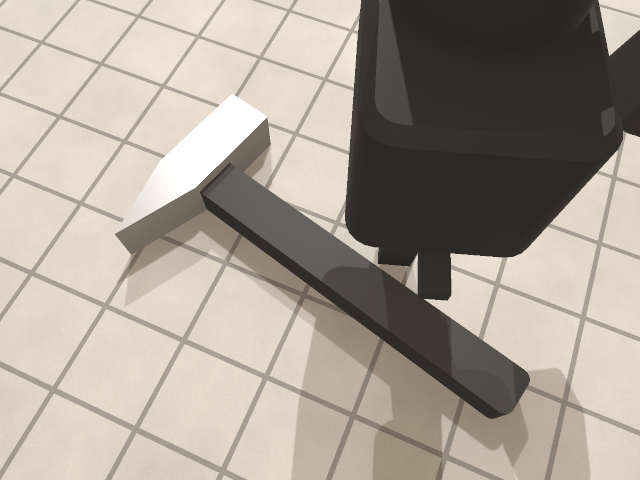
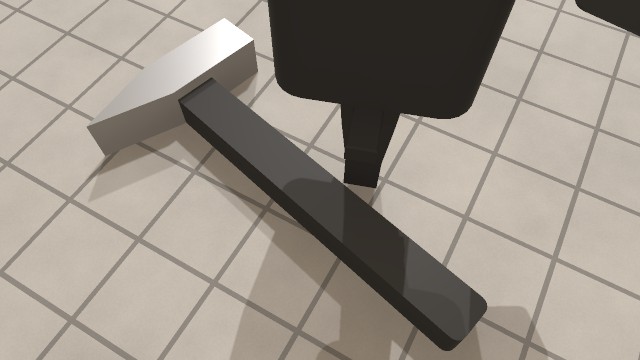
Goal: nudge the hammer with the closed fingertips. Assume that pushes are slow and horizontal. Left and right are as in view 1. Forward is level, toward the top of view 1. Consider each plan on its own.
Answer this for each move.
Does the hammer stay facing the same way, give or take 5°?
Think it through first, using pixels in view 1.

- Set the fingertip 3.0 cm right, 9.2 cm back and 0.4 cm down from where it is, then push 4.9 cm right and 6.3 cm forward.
Center of mass: [218, 178]
Path: [477, 454] to [564, 309]
Looking along the push, its line passes 17.2 cm right of the center of mass.
Pushing on the right turns it counterclockwise.
Answer: No

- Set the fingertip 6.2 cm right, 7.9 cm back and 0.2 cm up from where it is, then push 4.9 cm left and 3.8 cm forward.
Center of mass: [218, 178]
Path: [555, 421] to [431, 331]
The line of the push goes through the center of mass.
That leaves almost no lever to turn it.
Answer: Yes
